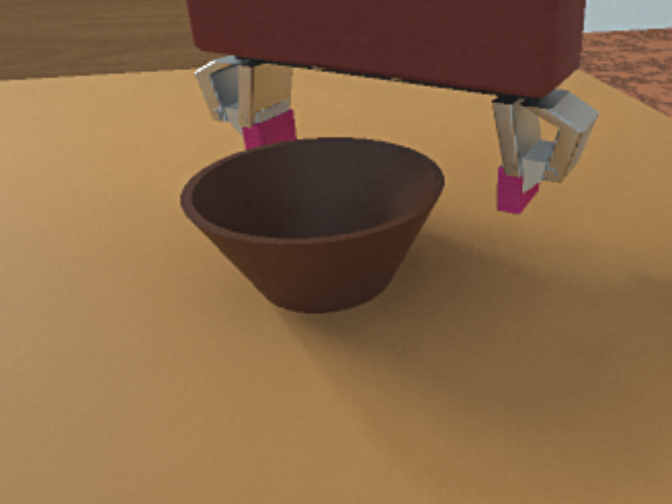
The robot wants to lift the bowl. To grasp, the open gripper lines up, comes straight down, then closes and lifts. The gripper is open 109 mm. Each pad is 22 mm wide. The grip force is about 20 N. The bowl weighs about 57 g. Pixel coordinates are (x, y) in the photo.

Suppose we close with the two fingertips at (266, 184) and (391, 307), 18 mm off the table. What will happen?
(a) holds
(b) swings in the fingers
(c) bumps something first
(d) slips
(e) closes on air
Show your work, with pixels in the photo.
Way in: clear.
The fingers overlap it by 21 mm from their tips.
Width at the pads: 86 mm
Once gripped, the pads press on it about 5° from head-on.
Weight: about 57 g
Center of mass: (323, 234), 2 mm horizontally from the middle of where it's gripped
The pads can hold that.
Answer: a
